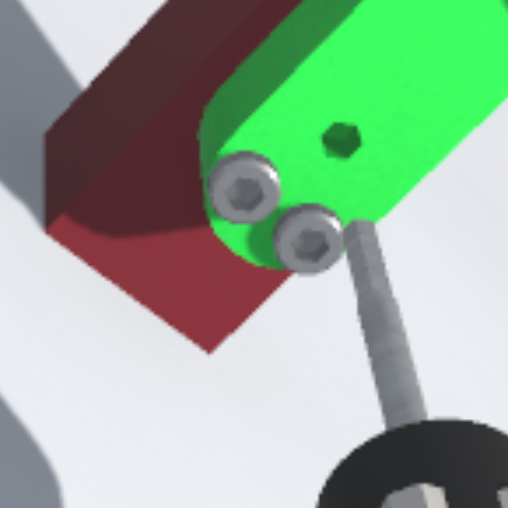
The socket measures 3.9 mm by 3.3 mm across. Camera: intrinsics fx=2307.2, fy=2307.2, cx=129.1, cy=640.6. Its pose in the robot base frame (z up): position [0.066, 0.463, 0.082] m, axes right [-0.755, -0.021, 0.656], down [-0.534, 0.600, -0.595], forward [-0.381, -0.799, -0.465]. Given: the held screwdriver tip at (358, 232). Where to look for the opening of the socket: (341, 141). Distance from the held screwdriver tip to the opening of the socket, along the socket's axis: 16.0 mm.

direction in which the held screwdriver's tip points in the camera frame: [-0.08, -0.71, 0.70]
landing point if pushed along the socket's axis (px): (338, 139)

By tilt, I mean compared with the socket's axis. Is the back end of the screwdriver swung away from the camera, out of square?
Yes

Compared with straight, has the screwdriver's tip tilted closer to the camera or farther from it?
Closer to the camera.

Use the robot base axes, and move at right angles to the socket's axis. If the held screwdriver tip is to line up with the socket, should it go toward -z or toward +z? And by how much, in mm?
0.0 mm

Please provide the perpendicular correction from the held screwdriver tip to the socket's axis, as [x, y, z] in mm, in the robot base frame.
[-0.3, 0.0, 0.0]

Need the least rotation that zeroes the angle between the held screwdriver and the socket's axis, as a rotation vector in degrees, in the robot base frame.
[2, 0, -6]

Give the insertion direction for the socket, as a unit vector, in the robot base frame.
[0.07, -1.00, 0.00]

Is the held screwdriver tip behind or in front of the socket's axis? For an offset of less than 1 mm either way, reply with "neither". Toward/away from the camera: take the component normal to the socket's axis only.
neither

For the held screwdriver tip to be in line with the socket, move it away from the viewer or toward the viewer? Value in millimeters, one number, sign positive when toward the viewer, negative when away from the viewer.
-0.2

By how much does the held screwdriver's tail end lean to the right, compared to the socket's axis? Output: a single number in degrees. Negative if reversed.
1
